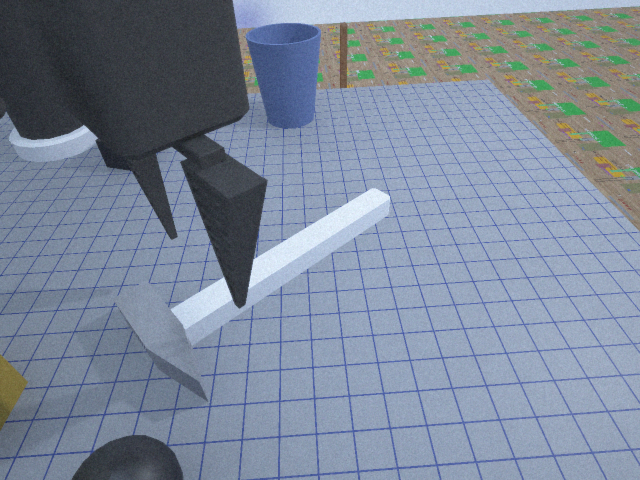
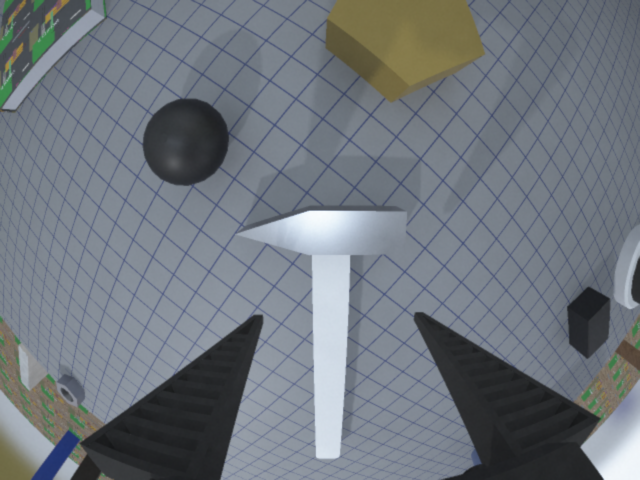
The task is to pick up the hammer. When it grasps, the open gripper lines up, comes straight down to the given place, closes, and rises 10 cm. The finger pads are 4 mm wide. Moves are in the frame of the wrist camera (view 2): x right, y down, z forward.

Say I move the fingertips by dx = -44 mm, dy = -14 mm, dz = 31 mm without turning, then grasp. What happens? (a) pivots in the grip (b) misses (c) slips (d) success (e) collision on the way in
e

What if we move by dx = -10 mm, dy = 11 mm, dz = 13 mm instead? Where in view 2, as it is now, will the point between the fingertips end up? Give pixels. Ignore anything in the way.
(319, 332)

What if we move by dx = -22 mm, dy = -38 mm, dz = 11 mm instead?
(295, 240)

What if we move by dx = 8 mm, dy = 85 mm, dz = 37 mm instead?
(345, 417)

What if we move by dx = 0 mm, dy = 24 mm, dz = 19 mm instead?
(337, 350)

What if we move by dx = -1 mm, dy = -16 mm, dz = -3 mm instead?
(339, 288)

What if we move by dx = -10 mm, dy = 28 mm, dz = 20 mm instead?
(318, 356)
